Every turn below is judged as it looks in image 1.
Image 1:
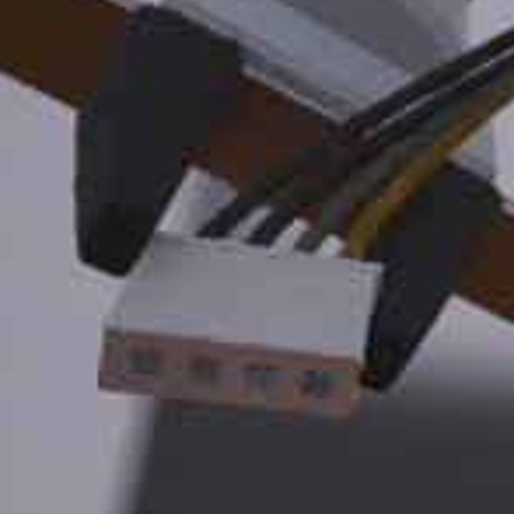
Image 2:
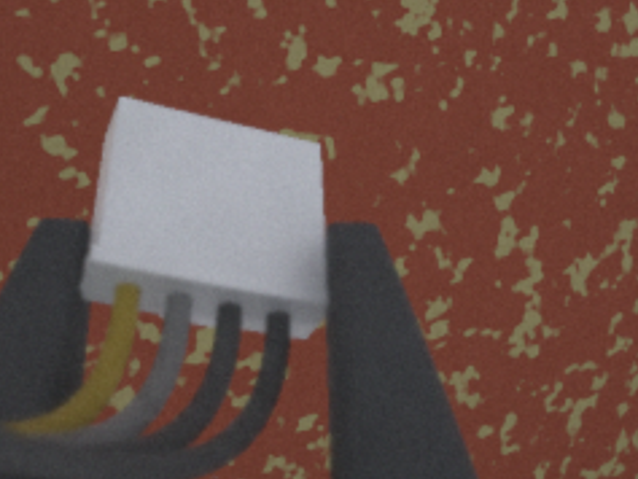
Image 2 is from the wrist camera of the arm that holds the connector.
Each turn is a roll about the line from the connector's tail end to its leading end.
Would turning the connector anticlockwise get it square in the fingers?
No

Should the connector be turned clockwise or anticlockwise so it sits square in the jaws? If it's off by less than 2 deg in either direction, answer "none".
Clockwise
